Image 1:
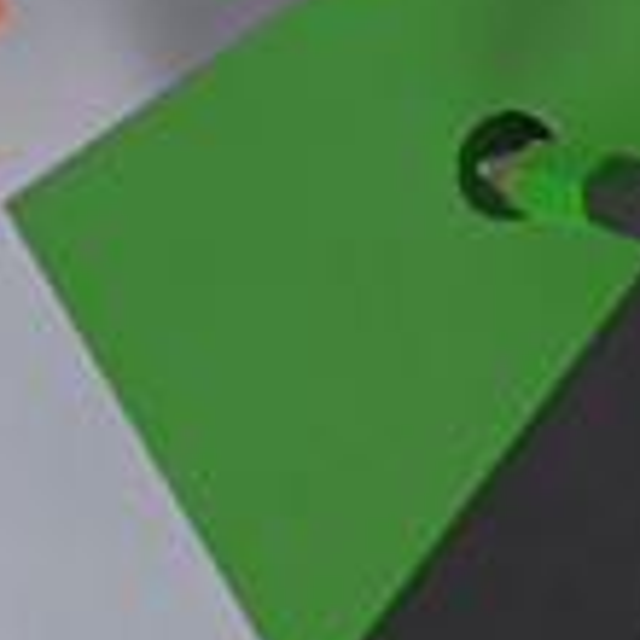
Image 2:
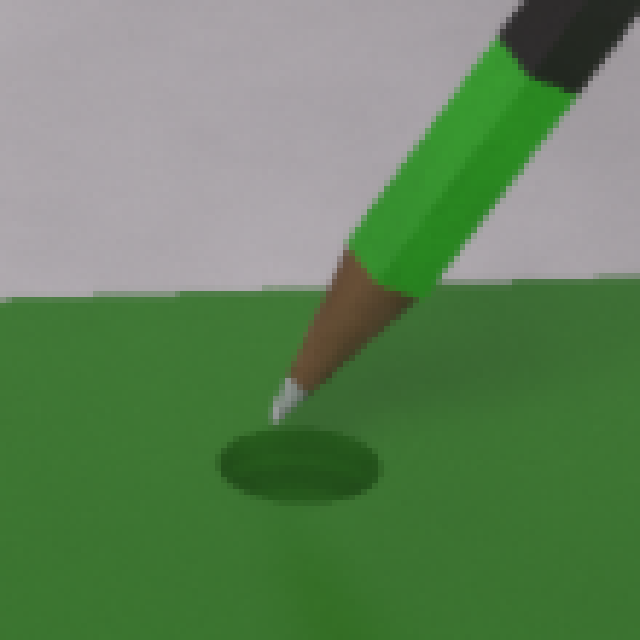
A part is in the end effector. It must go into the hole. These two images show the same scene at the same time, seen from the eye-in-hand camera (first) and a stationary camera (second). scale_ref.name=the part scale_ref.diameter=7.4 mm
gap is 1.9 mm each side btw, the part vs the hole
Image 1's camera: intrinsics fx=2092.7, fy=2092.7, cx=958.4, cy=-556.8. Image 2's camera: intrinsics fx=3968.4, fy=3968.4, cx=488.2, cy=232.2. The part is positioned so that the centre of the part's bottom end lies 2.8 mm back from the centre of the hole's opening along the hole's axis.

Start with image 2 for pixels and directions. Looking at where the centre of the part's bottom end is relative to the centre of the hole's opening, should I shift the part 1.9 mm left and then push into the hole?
Not yet. That move goes the wrong way. Tilt the part's tail end 28° left and 14° away from the camera, pivoting on its leading end. Move the part 1.9 mm right. Then push it straight in.
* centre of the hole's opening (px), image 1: (508, 165)
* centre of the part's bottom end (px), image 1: (482, 166)
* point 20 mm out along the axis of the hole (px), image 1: (470, 186)
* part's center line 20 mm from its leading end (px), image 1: (553, 181)
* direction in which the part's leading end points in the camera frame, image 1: [-0.53, 0.21, 0.82]
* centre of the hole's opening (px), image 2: (299, 465)
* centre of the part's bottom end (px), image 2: (273, 418)
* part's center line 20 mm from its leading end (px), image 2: (423, 217)
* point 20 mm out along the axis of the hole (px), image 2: (311, 195)
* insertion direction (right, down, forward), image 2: [-0.06, 0.91, 0.41]
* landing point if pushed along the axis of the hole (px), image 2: (272, 455)
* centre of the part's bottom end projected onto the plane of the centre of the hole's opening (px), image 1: (487, 163)
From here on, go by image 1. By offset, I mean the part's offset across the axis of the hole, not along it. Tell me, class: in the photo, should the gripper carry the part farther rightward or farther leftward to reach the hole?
It should carry it farther rightward.
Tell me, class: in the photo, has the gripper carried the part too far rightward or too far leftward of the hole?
It has carried it too far leftward.
